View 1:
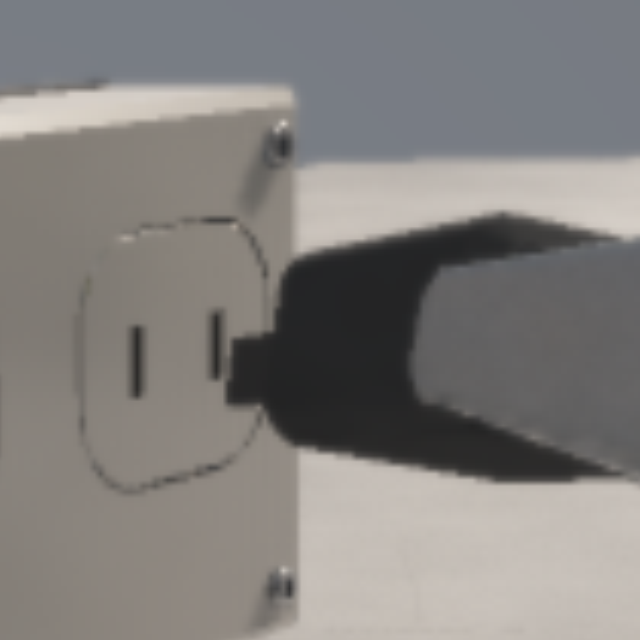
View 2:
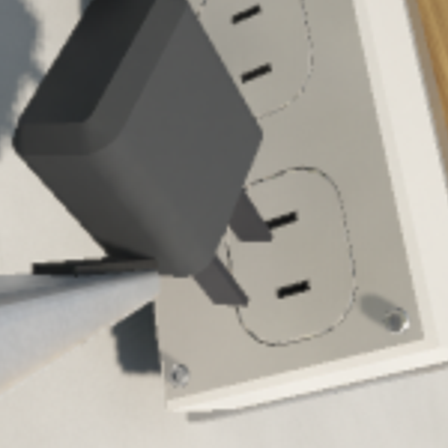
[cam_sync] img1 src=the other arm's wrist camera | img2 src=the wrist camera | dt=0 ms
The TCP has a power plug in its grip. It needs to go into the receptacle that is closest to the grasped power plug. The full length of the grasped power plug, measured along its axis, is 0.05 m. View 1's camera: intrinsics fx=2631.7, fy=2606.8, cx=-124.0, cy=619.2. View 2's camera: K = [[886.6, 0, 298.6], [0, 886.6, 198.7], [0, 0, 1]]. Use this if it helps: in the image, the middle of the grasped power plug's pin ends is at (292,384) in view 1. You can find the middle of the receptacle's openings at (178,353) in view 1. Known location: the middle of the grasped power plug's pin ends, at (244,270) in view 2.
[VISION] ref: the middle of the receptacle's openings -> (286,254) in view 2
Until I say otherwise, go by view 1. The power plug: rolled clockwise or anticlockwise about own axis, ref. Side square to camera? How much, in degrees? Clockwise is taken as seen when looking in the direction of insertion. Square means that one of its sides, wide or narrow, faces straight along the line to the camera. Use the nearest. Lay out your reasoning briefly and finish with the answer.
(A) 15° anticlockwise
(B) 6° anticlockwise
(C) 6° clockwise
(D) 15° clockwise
Across its leading end, its midline runs from (288,417) to (296,351)
Square to the camera, that would run from (295,417) to (288,350)
So it's rolled about 15° clockwise
Answer: D
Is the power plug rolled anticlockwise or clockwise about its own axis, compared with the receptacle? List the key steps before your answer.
Across its leading end, its midline runs from (288,417) to (296,351)
Matched to the receptacle, that would run from (296,417) to (287,351)
So it's rolled about 17° clockwise
Answer: Clockwise
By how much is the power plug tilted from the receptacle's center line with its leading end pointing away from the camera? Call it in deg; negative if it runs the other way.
26
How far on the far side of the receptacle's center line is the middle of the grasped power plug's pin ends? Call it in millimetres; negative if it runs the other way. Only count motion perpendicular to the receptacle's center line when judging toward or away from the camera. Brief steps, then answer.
View 1: leading end at (292,384), receptacle at (178,353)
View 2: leading end at (244,270), receptacle at (286,254)
Let g be the gap along the axis, d the offset away from view 1's camera, and s the offset downward in view 1
s ≈ 2.1 mm
In view 1 it looks 10.8 mm out along the axis: 0.81 g + 0.58 d = 10.8
In view 2 it looks 4.3 mm across the axis (down is positive): 0.95 d + 0.3 s = 4.3
Solving: g = 10.6 mm, d = 3.9 mm
Answer: 3.9
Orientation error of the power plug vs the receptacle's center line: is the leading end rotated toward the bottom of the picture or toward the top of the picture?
Down
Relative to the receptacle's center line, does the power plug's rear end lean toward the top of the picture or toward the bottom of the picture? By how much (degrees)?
Up, 6°
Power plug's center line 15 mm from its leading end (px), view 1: (380,373)
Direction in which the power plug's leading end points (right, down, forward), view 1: [-0.37, -0.02, 0.93]
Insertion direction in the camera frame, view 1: [-0.74, -0.13, 0.66]
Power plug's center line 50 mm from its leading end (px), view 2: (91,55)
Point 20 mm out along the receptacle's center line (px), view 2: (224,238)
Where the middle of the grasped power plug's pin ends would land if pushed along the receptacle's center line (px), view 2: (276,277)
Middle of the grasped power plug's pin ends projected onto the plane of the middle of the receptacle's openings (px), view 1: (199,377)
